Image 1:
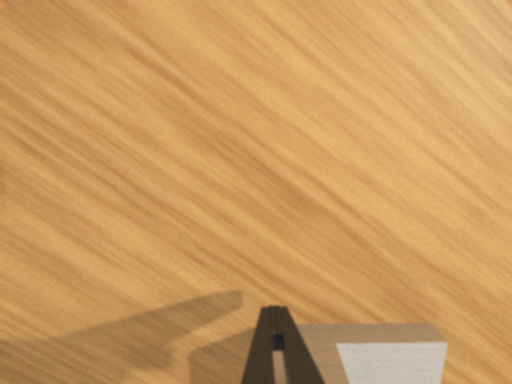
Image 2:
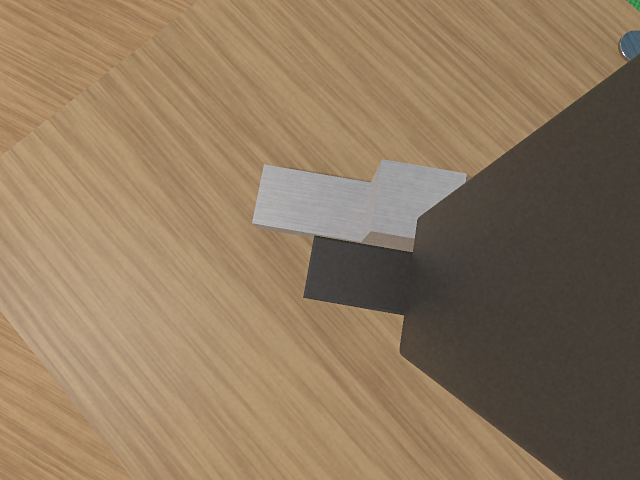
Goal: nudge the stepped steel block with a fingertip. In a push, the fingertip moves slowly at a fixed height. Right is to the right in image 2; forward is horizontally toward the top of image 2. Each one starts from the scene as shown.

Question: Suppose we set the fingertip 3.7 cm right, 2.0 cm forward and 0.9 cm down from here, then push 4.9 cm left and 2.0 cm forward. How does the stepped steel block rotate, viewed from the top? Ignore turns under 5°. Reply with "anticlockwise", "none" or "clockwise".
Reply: none

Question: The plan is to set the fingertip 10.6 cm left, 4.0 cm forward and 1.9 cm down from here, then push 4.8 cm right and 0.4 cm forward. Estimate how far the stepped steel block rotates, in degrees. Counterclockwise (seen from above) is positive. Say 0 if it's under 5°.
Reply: 0

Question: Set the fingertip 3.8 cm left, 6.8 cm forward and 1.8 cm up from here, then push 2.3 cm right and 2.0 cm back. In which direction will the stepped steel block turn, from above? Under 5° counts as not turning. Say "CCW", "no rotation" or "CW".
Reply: CW
